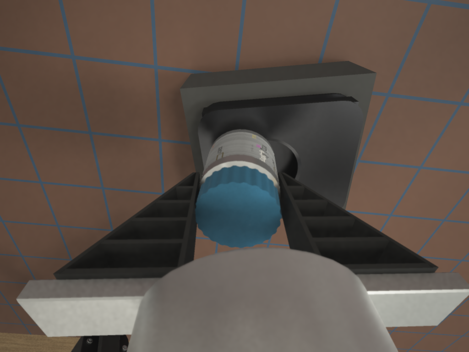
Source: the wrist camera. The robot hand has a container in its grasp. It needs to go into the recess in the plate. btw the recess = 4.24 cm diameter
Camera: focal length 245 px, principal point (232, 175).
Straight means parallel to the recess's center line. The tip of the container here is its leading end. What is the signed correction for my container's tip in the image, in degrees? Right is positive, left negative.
-3°

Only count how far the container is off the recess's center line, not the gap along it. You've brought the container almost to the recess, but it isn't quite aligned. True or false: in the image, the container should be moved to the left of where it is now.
False

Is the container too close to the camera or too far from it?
Too close

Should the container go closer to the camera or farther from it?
Farther

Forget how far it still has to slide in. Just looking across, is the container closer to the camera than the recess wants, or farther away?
closer
